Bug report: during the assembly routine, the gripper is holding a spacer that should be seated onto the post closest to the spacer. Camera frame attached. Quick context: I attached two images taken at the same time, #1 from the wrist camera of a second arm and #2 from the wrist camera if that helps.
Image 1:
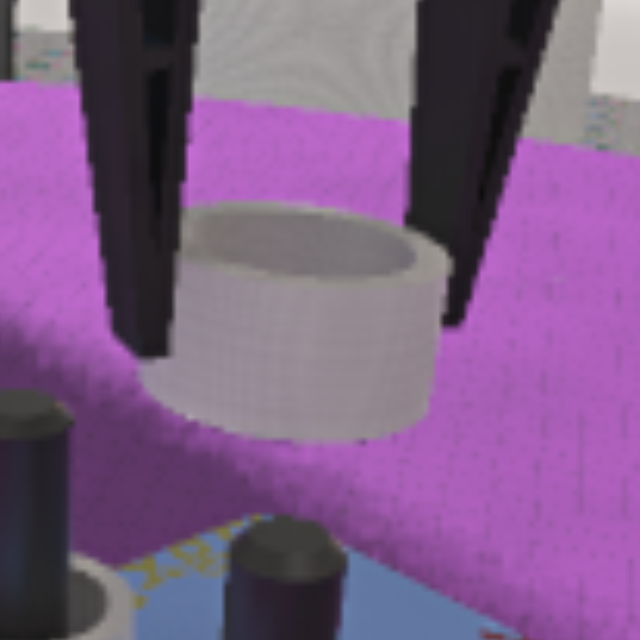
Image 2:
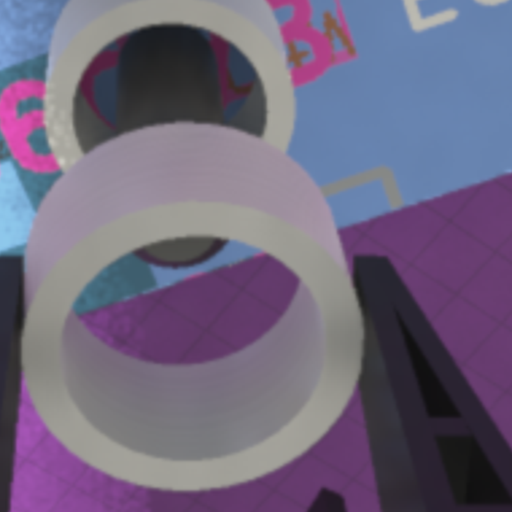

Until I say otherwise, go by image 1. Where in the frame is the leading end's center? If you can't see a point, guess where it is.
[284, 386]

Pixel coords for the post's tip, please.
[289, 534]

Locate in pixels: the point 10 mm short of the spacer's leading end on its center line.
[295, 292]

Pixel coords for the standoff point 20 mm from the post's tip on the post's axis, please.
[306, 351]

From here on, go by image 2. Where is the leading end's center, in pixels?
[182, 263]

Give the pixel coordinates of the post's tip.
[176, 225]

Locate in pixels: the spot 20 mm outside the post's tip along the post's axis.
[182, 330]

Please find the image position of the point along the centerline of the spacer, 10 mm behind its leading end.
[189, 319]

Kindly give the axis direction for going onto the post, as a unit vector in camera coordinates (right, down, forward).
[-0.01, -0.46, 0.89]

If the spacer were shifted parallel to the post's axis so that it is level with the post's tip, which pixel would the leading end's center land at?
[177, 190]

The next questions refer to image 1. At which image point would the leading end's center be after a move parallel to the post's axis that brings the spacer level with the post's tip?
[273, 516]

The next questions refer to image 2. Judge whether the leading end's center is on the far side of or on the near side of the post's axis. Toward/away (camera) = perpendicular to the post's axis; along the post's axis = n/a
Near side

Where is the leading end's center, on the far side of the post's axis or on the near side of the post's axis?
Near side

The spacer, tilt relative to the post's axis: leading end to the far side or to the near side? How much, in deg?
0 degrees

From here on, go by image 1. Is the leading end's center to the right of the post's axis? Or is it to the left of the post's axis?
Left
